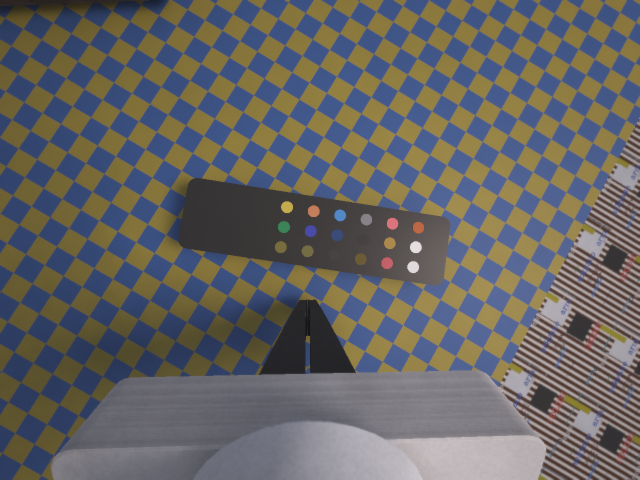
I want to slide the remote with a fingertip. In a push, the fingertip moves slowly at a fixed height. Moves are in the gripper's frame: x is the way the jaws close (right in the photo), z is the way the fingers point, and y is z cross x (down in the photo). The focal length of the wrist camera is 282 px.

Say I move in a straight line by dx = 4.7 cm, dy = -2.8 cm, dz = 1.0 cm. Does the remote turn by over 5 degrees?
Yes

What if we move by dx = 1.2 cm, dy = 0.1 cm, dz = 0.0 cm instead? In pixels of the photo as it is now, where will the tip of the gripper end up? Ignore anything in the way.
(326, 307)

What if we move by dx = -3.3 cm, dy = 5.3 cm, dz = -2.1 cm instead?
(252, 404)
